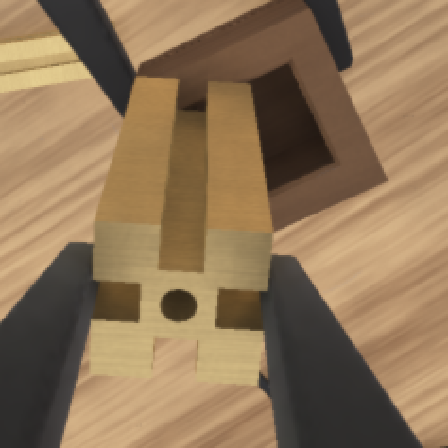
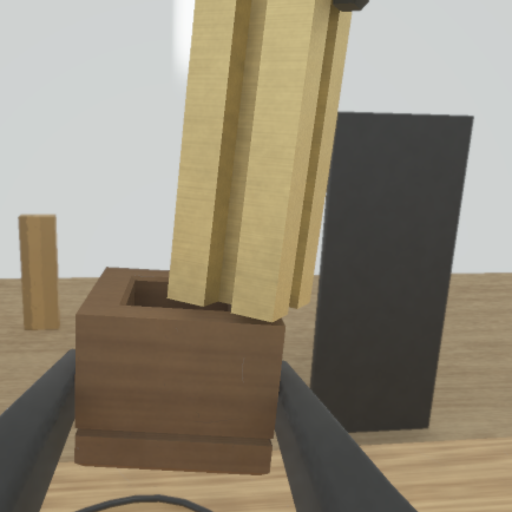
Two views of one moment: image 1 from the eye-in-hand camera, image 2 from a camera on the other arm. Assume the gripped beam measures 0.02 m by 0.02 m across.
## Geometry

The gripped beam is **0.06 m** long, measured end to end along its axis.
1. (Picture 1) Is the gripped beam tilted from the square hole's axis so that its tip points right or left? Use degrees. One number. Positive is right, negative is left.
1

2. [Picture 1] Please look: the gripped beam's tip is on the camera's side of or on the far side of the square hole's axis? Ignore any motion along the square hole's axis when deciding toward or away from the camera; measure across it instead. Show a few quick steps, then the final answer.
Picture 1: tip at (189, 134), square hole at (260, 138)
Picture 2: tip at (241, 300), square hole at (182, 291)
Let g be the gap along the axis, d the offset away from picture 1's camera, and s the offset to the right in picture 1
s ≈ -12.5 mm
In picture 1 it looks -3.7 mm out along the axis: 0.28 g + 0.95 d + 0.13 s = -3.7
In picture 2 it looks -0.9 mm out along the axis: 0.96 g + 0.25 d + 0.09 s = -0.9
Solving: g = 0.9 mm, d = -2.4 mm
Answer: camera's side

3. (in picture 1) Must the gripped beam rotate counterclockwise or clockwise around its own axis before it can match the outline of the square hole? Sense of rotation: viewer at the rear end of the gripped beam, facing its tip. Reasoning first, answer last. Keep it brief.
Across its tip, its midline runs from (133, 130) to (245, 137)
Matched to the square hole, that would run from (140, 156) to (240, 110)
So it's rolled about 30° clockwise
Answer: counterclockwise

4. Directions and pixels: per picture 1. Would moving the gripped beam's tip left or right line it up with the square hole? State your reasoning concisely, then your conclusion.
Tip at (189, 134), square hole at (260, 138)
Gap along the axis ≈ 0.8 mm
Pushed straight in, it lands at (189, 132)
Its miss has a component of 69.7 px left
Scale that way ≈ 5.58 px/mm
Offset = 69.7 / 5.58 = 12.5 mm
Answer: right

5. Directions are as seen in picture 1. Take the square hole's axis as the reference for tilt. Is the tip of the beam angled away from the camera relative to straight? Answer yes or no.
no

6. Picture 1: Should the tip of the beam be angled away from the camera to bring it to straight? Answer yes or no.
yes

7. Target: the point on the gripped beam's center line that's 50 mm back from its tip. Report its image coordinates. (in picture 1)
(181, 265)

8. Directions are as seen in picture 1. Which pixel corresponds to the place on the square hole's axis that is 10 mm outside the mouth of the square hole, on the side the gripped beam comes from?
(264, 154)

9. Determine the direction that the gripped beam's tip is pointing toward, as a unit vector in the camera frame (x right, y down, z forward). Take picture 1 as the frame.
[0.02, -0.33, 0.95]

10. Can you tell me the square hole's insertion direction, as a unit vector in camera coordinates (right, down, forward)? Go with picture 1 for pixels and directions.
[0.01, -0.27, 0.96]

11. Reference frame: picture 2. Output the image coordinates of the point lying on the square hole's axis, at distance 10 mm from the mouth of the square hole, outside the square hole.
(185, 241)

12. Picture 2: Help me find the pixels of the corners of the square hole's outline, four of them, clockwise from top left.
(135, 276), (230, 281), (238, 310), (124, 303)

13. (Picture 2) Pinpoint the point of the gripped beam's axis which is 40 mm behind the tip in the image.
(268, 73)

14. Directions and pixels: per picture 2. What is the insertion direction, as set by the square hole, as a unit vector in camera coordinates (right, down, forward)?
[-0.06, 0.97, 0.25]

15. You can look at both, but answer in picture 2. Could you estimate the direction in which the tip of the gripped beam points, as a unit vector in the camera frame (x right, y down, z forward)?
[-0.10, 0.97, 0.20]

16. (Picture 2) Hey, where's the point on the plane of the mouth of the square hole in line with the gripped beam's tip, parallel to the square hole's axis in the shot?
(240, 304)
